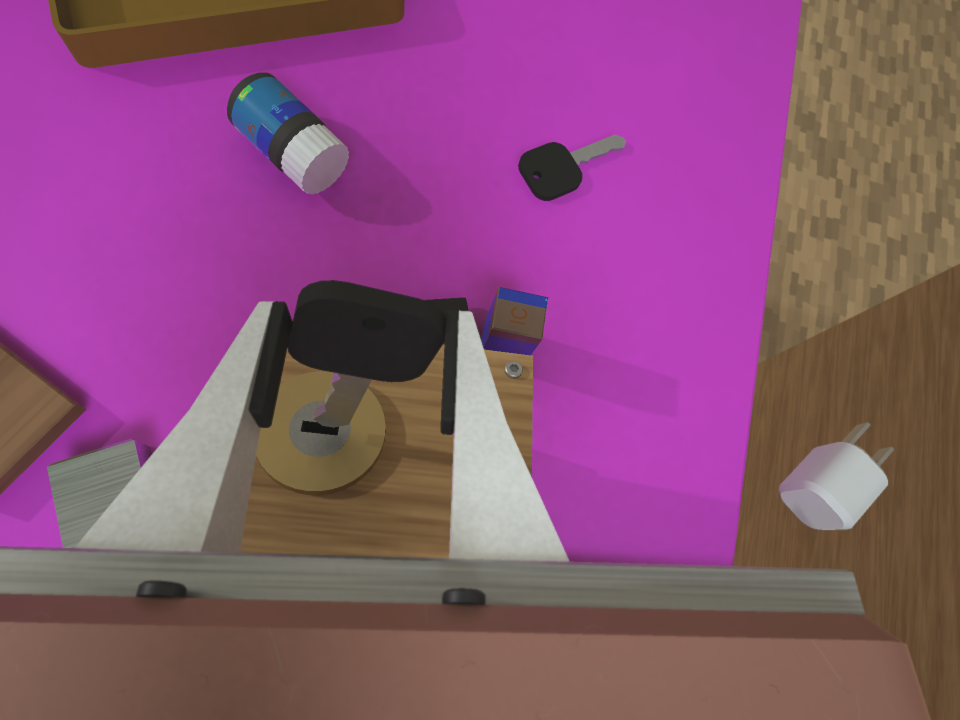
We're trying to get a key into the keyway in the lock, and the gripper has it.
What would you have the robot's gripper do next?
Tilt the key's back end 12 degrees left and 4 degrees farther from the camera, pivoting on its tip. Turn it 2 degrees clockwise, as seen from its back end. Move the key 2.2 mm left and 1.2 mm farther from the camera. Then slide it straight in.
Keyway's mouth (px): (320, 428)
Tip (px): (328, 421)
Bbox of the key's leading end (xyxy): [322, 415, 335, 427]
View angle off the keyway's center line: 23 degrees
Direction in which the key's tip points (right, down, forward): [-0.36, 0.44, 0.82]
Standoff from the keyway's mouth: 5.7 mm
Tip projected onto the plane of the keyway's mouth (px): (330, 431)
